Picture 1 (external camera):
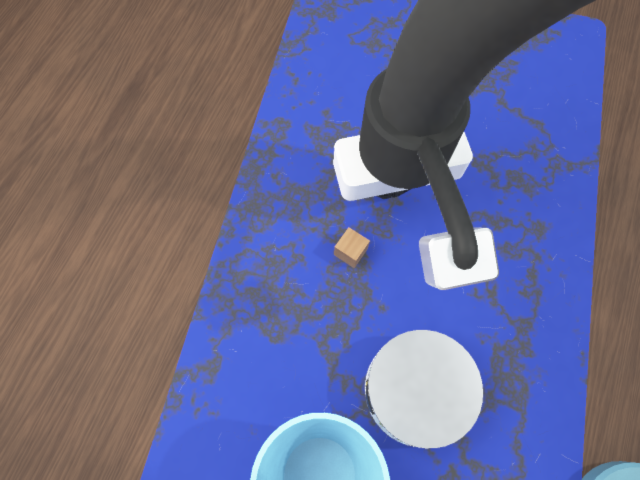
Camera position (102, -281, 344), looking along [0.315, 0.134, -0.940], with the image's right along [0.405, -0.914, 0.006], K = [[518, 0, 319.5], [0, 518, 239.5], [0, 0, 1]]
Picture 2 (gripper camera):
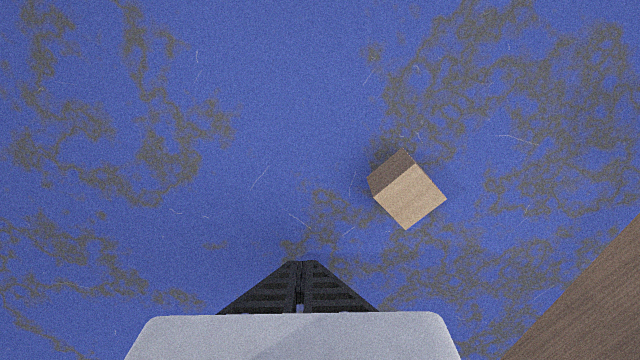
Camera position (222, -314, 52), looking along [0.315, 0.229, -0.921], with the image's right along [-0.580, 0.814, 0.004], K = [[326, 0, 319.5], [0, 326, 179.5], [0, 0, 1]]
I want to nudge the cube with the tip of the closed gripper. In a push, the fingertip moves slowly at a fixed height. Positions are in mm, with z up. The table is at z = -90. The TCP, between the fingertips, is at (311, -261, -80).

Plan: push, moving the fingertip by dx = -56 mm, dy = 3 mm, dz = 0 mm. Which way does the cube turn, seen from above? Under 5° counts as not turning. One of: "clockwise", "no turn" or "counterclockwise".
clockwise

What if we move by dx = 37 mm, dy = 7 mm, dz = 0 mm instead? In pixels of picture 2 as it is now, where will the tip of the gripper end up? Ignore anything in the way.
(273, 319)
